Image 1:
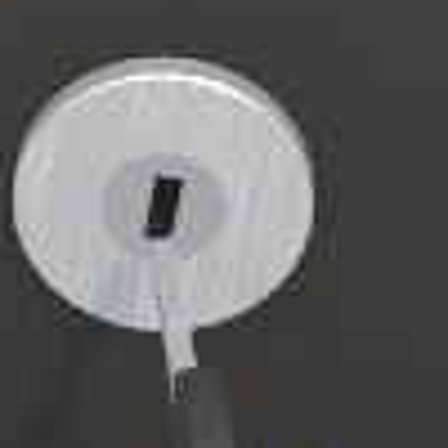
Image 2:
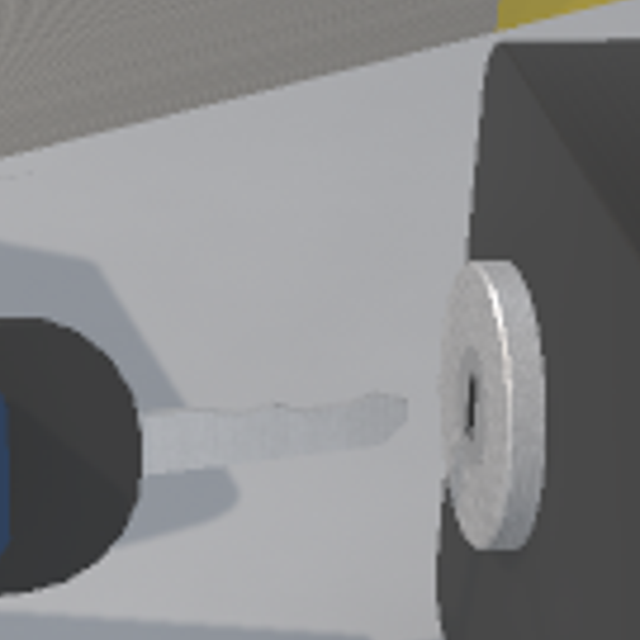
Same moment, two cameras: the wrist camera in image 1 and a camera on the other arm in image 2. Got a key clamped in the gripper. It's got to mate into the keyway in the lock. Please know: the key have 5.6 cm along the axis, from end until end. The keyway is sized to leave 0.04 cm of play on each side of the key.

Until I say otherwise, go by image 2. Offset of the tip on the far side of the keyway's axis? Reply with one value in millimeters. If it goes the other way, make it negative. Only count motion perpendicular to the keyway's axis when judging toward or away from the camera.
0
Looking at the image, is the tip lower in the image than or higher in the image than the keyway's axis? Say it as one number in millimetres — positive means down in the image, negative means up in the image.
0
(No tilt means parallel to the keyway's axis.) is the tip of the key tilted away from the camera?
yes
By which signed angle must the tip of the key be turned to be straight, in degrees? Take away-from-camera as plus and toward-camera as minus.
-6°
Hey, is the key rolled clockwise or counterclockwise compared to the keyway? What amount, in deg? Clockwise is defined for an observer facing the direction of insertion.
Counterclockwise, 13 degrees
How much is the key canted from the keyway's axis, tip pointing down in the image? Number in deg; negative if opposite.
-4
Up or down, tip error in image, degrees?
Up 4°
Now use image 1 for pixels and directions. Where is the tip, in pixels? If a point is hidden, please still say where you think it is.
[161, 247]
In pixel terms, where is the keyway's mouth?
[163, 208]
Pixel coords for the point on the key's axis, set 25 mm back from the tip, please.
[190, 413]
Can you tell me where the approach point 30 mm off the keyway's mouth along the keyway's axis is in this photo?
[153, 391]
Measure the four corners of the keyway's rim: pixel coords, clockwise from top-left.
[155, 174], [183, 179], [170, 241], [142, 237]
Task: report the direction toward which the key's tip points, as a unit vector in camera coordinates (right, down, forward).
[-0.14, -0.46, 0.88]
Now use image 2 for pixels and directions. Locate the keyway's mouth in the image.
[471, 406]
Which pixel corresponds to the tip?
[404, 409]
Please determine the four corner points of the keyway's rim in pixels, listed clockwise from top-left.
[471, 368], [478, 382], [471, 443], [465, 430]
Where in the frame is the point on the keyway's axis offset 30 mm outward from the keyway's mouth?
[185, 417]
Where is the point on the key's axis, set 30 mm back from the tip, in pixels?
[122, 443]
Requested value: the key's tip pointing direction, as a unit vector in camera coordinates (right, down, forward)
[0.95, -0.13, 0.27]
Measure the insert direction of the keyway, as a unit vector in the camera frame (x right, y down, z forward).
[0.98, -0.04, 0.17]
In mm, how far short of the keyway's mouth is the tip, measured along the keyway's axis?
7 mm
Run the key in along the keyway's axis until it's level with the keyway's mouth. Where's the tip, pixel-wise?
[471, 406]
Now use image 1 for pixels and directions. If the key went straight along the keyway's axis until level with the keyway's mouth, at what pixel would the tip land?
[163, 208]
